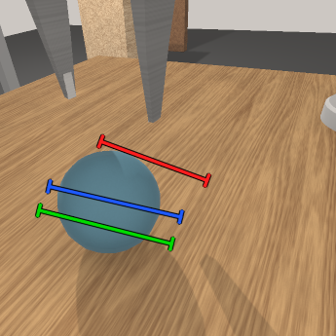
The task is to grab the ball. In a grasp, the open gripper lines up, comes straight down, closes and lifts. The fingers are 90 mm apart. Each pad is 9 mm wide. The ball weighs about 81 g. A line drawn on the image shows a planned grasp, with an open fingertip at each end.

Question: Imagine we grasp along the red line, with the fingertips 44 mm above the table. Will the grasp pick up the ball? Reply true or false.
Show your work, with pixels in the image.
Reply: Open fingertips: (100, 141) and (206, 180)
Way in: clear.
Between the pads: nothing. They close 4 mm to the side of it.
Answer: false
